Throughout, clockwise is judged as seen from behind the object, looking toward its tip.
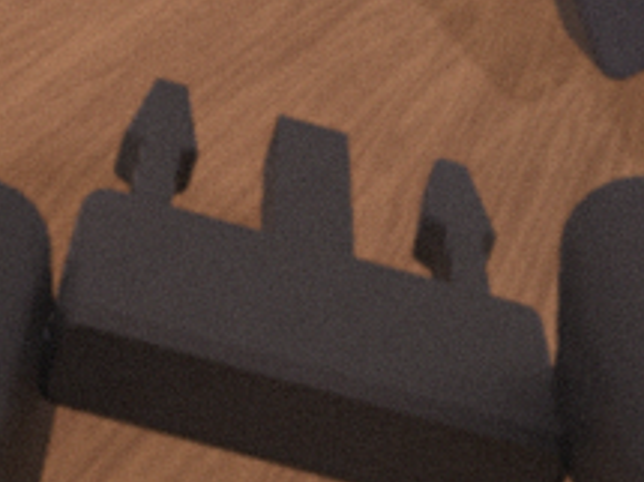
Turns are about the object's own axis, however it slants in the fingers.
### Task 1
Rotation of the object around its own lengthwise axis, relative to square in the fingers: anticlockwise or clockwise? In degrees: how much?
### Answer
17° clockwise
